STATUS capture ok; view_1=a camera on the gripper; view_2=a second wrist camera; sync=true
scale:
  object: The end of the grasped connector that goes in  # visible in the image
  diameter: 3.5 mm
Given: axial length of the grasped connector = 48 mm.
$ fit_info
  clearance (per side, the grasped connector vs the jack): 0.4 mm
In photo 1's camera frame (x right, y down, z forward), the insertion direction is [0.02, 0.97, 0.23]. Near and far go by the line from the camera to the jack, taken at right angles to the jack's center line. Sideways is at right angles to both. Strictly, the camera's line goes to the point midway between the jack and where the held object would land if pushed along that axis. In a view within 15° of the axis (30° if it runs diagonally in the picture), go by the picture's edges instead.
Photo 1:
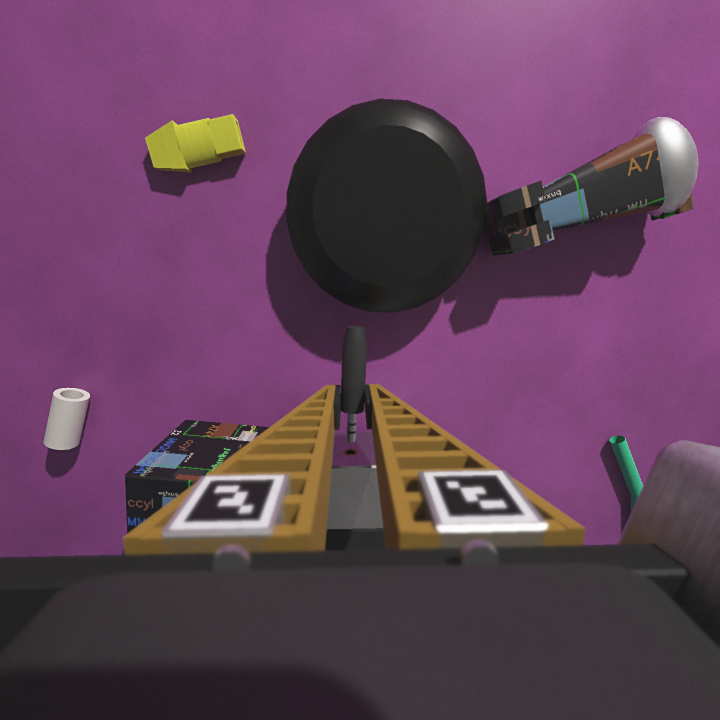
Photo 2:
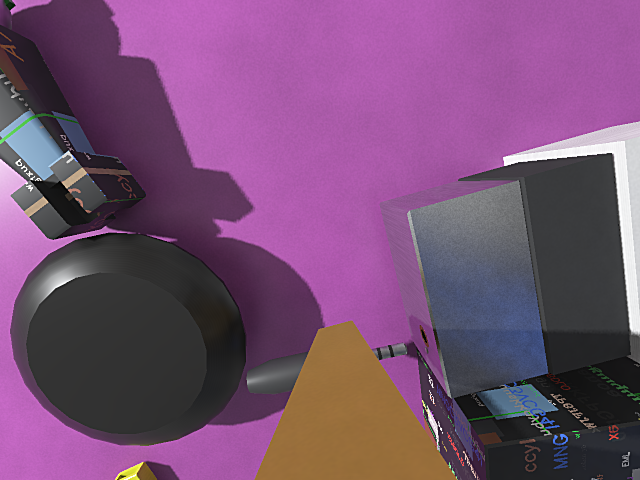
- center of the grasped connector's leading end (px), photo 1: x=350, y=441
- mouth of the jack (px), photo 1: x=350, y=452
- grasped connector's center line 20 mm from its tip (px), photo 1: x=352, y=395
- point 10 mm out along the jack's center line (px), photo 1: x=350, y=430
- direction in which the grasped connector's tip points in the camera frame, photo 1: [-0.04, 0.97, 0.23]
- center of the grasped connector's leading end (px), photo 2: x=406, y=347
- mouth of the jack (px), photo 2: x=424, y=336
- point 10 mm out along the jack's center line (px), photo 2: x=392, y=344
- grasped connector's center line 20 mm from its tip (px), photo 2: x=340, y=362
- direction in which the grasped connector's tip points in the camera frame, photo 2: [0.98, -0.21, -0.01]
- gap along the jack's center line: 6.9 mm
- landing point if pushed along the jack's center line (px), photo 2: x=428, y=341
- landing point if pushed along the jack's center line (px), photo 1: x=351, y=456
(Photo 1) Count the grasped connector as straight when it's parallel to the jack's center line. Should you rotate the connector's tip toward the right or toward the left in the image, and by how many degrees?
Toward the right, 3°
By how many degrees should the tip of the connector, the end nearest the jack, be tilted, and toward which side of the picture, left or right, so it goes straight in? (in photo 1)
3° to the right
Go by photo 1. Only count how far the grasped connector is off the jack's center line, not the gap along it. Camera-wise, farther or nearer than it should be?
Nearer
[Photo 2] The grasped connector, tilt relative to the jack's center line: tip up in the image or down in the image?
down
